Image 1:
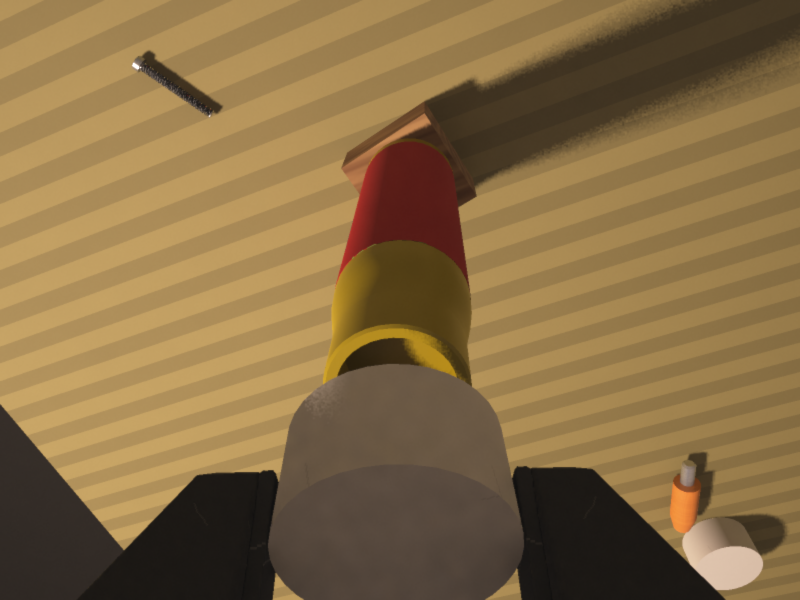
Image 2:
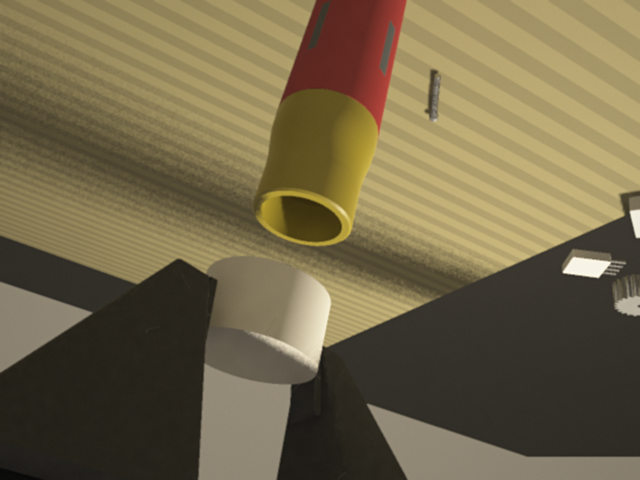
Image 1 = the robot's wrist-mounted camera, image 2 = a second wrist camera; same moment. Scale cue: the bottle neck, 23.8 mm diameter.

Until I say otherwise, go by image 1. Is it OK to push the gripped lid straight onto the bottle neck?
No. Tilt the gripped lid's rear end 3° left and 4° toward the camera, pivoting on its leading end. Move the gripped lid 4 mm away from the camera. Then slide it straight on.
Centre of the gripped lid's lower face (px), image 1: [395, 446]
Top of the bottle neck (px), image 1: [397, 389]
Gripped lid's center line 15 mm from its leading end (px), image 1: [396, 545]
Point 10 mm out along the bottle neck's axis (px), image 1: [394, 431]
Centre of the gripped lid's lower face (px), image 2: [268, 290]
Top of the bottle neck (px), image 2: [301, 220]
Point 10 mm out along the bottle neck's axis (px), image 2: [290, 257]
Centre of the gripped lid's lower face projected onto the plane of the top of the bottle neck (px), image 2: [288, 223]
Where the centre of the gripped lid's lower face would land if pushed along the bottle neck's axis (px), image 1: [399, 368]
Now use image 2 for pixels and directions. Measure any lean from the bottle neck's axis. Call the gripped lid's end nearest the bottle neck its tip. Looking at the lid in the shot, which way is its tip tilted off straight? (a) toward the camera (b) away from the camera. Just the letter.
b
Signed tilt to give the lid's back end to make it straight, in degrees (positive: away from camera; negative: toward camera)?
+5°
